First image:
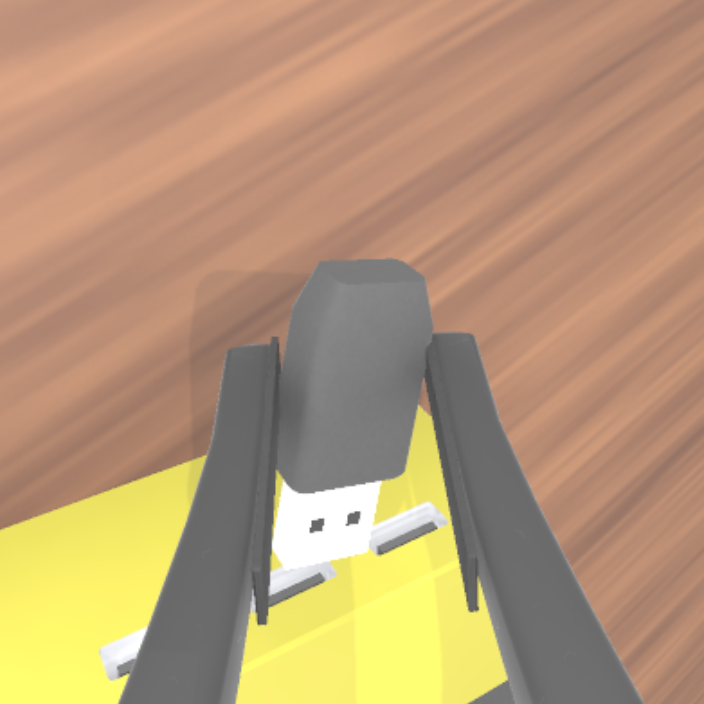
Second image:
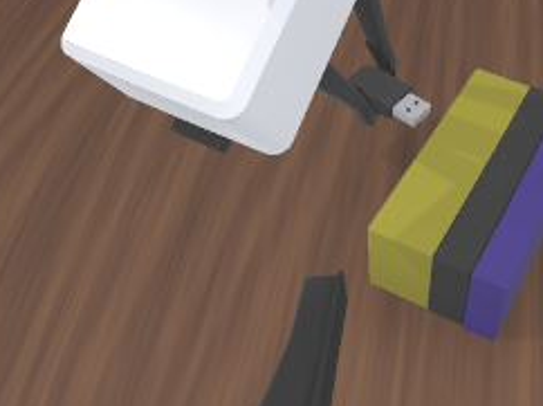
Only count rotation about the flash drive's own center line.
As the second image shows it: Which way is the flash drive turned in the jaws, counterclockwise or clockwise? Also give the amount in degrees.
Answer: 28 deg clockwise
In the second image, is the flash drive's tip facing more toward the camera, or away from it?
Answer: Toward
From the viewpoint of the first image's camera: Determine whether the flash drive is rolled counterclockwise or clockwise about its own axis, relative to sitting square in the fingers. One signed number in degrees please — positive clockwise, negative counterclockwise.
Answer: -28
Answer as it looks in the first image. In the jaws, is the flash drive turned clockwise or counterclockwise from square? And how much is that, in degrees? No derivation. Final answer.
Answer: 28 deg counterclockwise
